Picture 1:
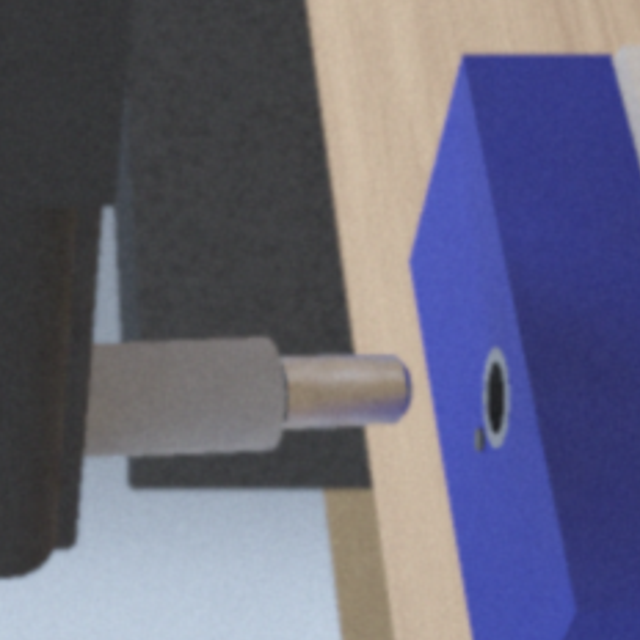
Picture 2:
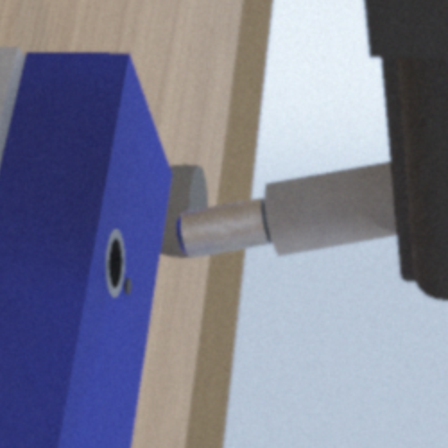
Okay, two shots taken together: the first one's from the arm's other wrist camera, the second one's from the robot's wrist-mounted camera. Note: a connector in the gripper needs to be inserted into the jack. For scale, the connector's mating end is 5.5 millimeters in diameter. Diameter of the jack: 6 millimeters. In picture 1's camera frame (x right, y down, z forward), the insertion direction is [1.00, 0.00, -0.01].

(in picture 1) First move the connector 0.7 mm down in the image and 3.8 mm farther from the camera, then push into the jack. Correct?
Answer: Not yet. Tilt the connector's back end 2° up in the image and 10° farther from the camera, pivoting on its leading end. Then make that move, and push it straight in.
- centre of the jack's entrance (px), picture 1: [496, 397]
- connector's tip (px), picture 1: [402, 388]
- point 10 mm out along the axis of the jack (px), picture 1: [370, 397]
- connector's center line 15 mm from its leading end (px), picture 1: [216, 395]
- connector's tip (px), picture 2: [181, 236]
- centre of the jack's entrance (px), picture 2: [115, 263]
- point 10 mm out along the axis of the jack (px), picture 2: [200, 263]
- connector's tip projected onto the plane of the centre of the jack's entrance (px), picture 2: [110, 235]
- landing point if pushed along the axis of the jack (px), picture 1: [508, 388]

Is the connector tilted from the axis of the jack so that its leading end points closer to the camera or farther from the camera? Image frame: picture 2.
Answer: farther
